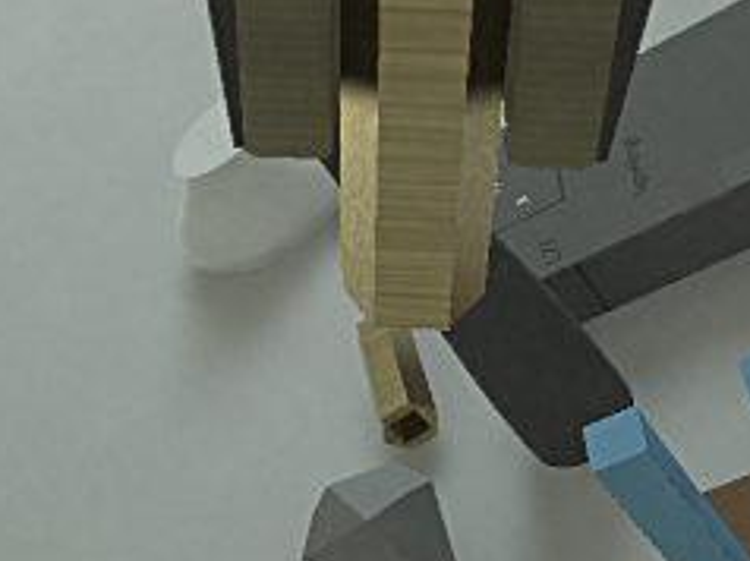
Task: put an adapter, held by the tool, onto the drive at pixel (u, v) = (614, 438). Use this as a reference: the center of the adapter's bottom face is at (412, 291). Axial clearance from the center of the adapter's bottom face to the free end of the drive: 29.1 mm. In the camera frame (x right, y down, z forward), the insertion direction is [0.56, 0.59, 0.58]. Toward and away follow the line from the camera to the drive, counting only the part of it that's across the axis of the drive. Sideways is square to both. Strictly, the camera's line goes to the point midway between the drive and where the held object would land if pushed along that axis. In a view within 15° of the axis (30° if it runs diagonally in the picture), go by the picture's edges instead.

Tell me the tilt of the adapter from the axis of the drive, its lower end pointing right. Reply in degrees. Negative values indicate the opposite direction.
-33
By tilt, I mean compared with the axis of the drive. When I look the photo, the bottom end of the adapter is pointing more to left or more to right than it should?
left
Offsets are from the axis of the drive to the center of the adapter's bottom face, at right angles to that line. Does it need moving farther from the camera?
No.
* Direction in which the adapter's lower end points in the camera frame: [-0.01, 0.75, 0.66]
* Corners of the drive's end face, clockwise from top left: (582, 428), (636, 405), (647, 450), (591, 473)
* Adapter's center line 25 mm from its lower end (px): (424, 38)
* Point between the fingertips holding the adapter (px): (421, 103)
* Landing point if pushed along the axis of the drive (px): (557, 461)
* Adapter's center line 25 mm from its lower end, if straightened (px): (245, 97)
